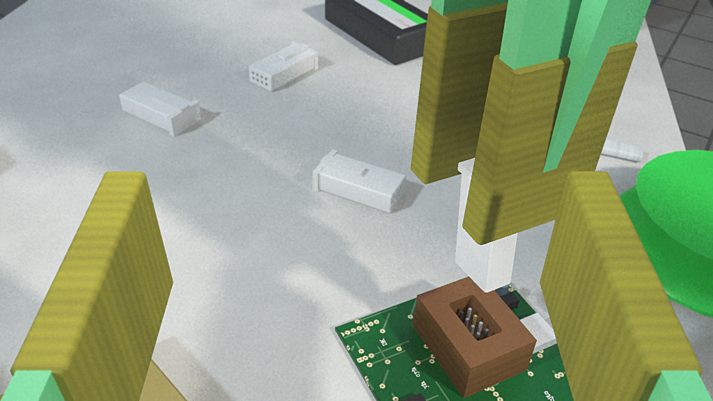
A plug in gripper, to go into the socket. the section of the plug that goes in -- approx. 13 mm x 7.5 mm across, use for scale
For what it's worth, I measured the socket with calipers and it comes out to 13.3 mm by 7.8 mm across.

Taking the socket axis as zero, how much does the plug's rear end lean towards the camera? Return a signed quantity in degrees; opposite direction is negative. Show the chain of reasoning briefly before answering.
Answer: Bottom at [482, 272]
10 mm back along its center line: [485, 239]
If it were straight, that would be at [489, 242]
The difference has a component of 1.8 px farther from the camera
At about 2.91 px/mm, that's 1.8 / 2.91 = 0.6 mm
Its rear end leans asin(0.6 / 10) = 3° that way, so its bottom points closer to the camera
So: -3

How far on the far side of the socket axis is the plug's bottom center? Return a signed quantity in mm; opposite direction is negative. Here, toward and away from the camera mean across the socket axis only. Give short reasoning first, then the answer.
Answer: Bottom at [482, 272], socket at [475, 317]
Gap along the axis ≈ 14.6 mm
Pushed straight in, it lands at [473, 312]
Its miss has a component of 4.0 px farther from the camera
Scale that way ≈ 2.98 px/mm
Offset = 4.0 / 2.98 = 1.3 mm
So: 1.3

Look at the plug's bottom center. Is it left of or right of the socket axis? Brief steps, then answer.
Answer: Bottom at [482, 272], socket at [475, 317]
Gap along the axis ≈ 14.6 mm
Pushed straight in, it lands at [473, 312]
Its miss has a component of 3.2 px left
Scale that way ≈ 4.05 px/mm
Offset = 3.2 / 4.05 = 0.8 mm
So: Left

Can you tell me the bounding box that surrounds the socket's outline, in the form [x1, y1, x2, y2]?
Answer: [447, 294, 503, 341]

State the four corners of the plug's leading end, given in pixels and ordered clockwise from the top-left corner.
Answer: [453, 261], [479, 252], [511, 283], [485, 294]

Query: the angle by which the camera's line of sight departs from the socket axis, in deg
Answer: 41°

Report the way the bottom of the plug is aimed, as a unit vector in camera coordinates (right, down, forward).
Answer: [0.03, 0.82, 0.58]
